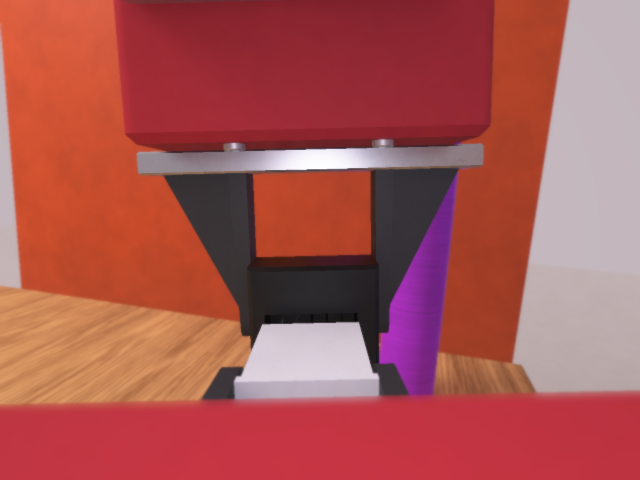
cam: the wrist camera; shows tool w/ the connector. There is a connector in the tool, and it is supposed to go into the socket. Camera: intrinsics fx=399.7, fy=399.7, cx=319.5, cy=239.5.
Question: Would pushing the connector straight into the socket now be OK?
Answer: Yes. It's lined up and straight, so slide it straight in.
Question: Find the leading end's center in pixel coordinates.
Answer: [311, 343]
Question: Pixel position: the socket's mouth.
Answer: [311, 334]
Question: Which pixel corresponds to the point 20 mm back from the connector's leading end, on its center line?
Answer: [308, 383]
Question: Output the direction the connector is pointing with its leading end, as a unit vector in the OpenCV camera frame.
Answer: [0.00, -0.14, 0.99]
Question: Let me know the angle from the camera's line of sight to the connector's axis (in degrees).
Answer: 23 degrees
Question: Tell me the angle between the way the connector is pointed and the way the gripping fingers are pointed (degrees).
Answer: 0 degrees
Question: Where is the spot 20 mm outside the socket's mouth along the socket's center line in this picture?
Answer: [309, 369]
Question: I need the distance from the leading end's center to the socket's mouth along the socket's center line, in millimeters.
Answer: 6 mm
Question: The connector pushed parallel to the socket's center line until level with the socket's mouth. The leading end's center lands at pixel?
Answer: [311, 334]
